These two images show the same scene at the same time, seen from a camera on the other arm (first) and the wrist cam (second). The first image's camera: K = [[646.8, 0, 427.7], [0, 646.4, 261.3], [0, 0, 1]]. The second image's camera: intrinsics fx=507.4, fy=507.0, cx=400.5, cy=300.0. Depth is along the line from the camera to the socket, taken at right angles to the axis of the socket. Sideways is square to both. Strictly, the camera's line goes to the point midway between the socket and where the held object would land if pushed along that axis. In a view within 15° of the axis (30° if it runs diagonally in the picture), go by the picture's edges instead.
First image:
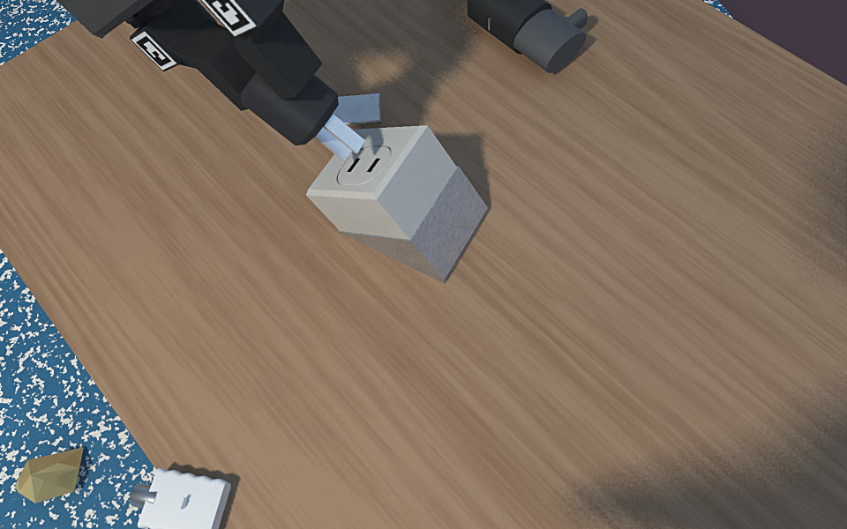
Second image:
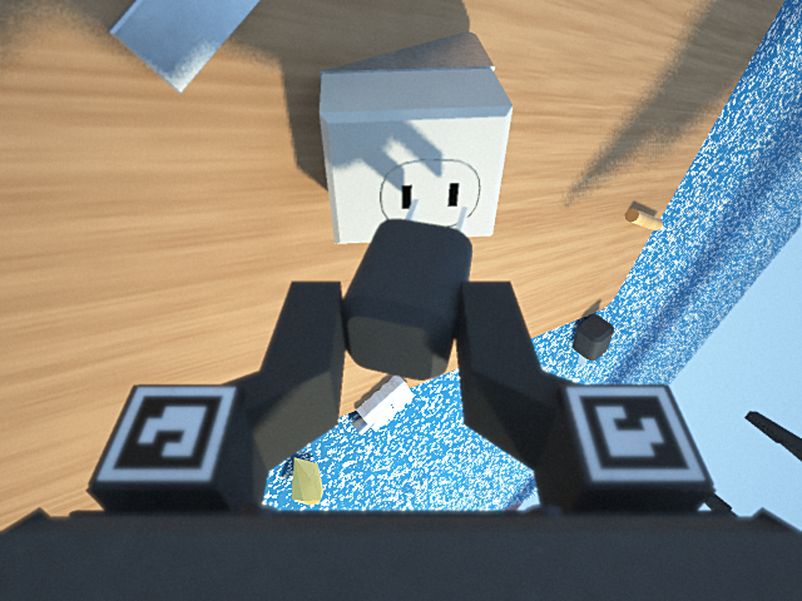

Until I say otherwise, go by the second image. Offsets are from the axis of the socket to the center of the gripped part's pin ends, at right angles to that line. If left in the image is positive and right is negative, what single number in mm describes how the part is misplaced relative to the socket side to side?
-1.6 mm
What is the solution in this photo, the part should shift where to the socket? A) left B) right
A
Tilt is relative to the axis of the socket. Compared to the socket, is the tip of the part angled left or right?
Right.
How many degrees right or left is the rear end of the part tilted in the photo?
19.9° left.
